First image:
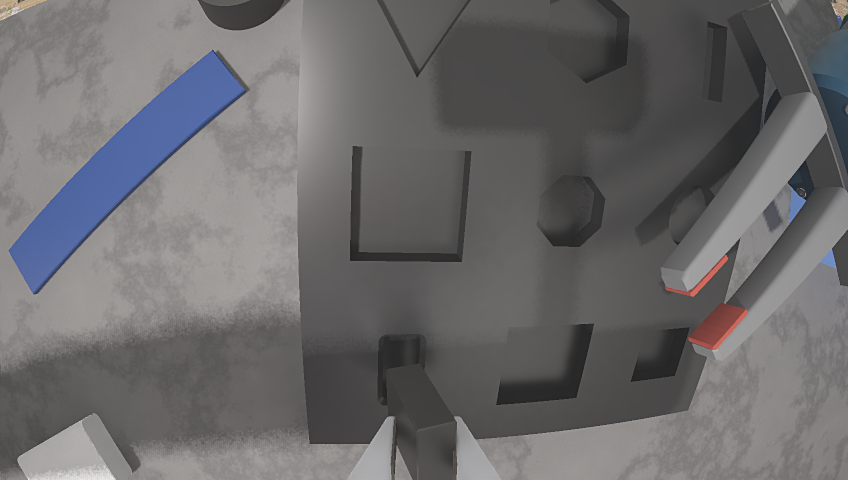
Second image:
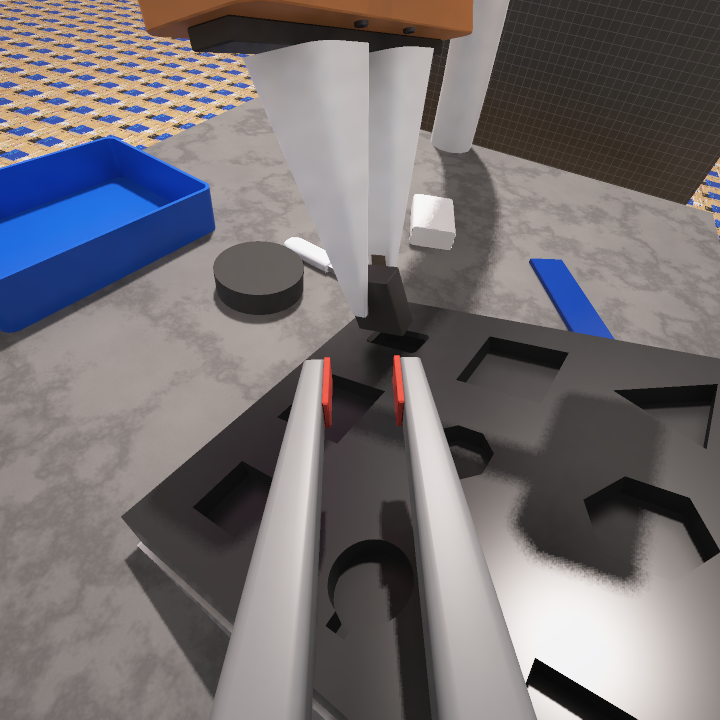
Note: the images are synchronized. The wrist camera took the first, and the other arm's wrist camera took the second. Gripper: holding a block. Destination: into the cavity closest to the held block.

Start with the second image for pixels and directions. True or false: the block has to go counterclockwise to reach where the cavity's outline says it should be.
False.
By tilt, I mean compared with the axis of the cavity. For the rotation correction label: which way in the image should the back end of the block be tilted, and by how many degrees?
Right, 6.6°
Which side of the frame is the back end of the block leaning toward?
Left
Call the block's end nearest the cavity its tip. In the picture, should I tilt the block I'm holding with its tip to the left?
Yes
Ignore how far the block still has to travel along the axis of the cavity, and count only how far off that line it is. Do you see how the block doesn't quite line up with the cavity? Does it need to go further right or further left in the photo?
It needs to go further right.
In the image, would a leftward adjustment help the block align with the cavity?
No
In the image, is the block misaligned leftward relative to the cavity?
Yes
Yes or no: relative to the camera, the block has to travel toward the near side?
Yes
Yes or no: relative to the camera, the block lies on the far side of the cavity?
Yes
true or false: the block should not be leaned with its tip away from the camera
true
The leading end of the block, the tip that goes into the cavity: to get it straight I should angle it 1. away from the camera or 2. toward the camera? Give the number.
2
